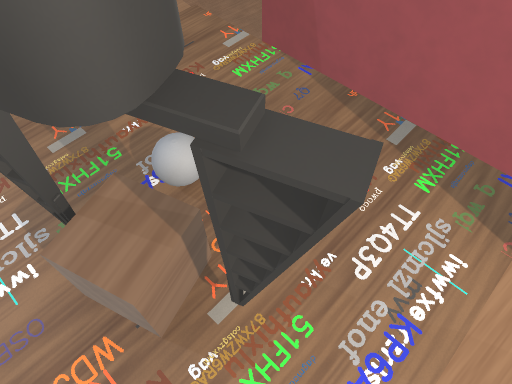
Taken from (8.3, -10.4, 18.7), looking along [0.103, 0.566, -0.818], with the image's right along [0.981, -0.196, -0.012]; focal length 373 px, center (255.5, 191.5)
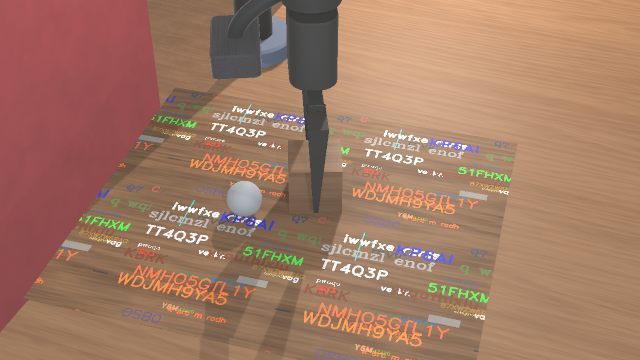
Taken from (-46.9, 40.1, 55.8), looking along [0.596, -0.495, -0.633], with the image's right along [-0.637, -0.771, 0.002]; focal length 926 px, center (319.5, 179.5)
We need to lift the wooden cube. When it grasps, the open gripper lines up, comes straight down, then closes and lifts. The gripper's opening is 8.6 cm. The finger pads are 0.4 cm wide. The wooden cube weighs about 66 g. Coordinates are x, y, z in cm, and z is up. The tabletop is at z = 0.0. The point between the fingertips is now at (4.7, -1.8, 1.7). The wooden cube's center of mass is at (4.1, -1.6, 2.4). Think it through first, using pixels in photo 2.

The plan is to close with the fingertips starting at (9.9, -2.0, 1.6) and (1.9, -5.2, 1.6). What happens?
Open fingertips: (280, 151) and (359, 179)
Their height above the table: 1.6 cm
Way in: clear.
The fingers overlap it by 3.2 cm from their tips.
They meet a corner or a slope.
That's too steep for friction to hold.
Answer: It slips out as the fingers close.
